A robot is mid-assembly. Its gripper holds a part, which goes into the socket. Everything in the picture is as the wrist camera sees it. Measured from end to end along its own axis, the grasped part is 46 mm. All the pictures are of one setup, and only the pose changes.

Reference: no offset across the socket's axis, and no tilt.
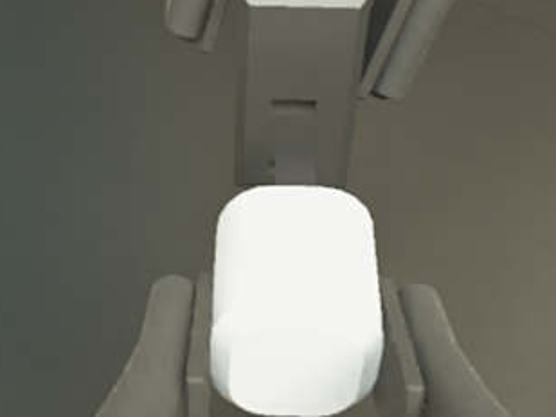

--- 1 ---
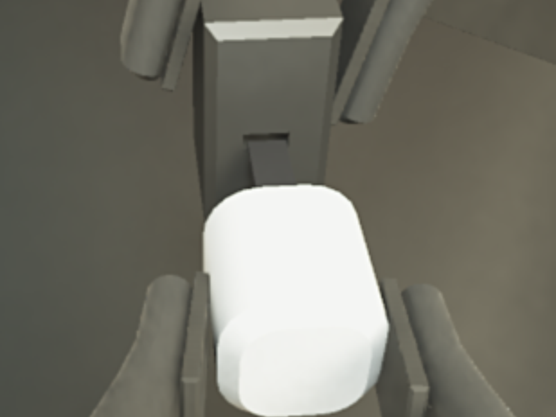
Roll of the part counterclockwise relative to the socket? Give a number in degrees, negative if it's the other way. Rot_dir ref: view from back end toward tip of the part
0

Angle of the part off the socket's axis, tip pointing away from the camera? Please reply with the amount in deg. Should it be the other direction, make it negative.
0
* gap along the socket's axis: 0.2 mm

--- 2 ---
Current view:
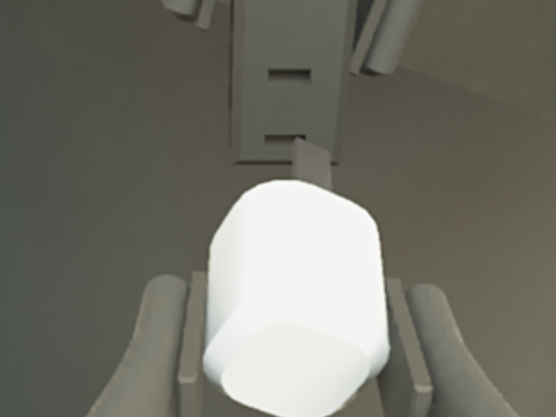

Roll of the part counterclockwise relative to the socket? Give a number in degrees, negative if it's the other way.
-26

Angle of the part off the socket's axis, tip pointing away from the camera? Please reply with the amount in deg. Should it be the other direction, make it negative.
-7
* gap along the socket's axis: 18.0 mm

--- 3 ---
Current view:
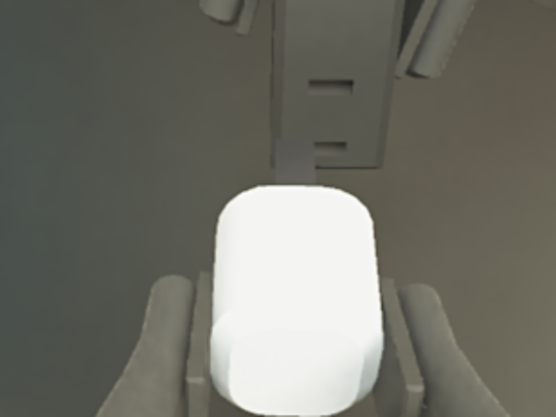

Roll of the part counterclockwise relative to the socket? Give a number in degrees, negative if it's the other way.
-2

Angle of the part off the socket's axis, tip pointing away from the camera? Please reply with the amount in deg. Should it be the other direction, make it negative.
0
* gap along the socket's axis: 13.7 mm
